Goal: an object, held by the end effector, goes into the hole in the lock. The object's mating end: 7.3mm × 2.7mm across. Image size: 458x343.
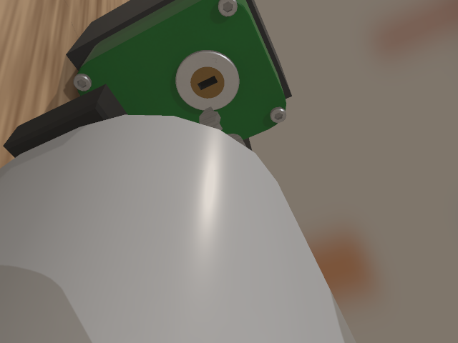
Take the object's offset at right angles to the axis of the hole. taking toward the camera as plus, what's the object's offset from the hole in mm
-1.9 mm
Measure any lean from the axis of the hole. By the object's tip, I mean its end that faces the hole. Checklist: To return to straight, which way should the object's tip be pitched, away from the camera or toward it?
The tip should be pitched 4° away from the camera.
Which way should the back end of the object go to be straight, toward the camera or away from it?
Toward the camera, by 4°.
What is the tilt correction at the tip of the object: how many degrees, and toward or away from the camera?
4° away from the camera
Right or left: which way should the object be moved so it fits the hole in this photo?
left
